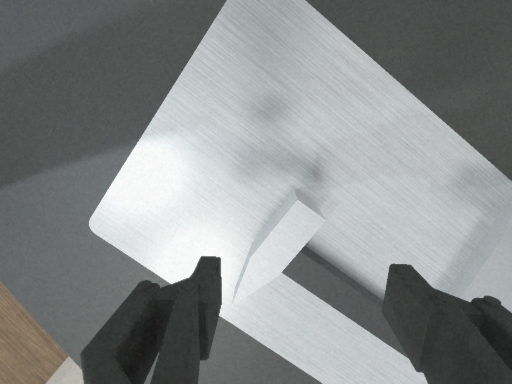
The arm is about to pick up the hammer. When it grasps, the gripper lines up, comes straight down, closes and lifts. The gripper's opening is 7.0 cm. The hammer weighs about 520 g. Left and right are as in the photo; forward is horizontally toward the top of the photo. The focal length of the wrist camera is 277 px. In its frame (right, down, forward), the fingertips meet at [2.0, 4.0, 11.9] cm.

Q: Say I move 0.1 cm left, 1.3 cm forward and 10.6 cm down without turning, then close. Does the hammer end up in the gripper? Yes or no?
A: No
